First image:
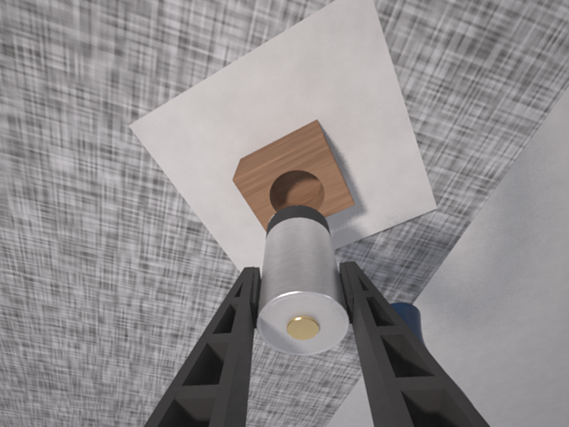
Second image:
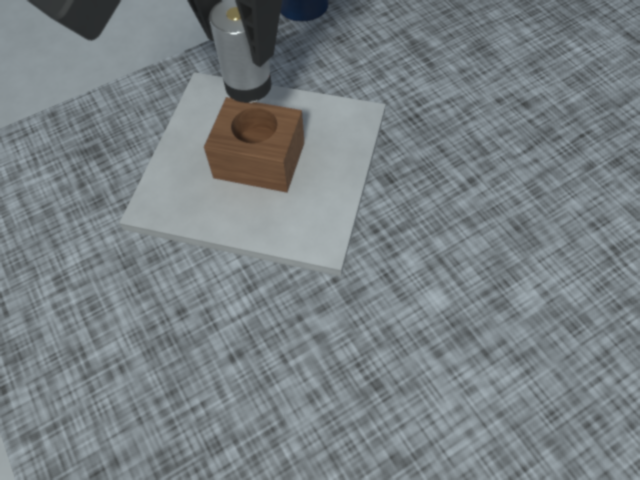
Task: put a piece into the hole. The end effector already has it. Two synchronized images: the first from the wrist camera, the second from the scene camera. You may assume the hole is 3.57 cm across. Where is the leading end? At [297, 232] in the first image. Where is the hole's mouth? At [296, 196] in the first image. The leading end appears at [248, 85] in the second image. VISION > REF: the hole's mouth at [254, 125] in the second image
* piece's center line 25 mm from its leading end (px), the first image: [299, 262]
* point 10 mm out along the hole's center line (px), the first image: [297, 203]
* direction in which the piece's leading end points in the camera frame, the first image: [0.01, -0.49, 0.87]
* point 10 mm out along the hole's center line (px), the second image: [252, 116]
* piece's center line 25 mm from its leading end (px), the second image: [243, 58]
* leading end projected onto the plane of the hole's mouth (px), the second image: [255, 125]
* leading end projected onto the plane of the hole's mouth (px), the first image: [295, 196]
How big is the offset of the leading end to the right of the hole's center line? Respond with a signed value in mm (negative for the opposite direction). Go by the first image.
-1.0
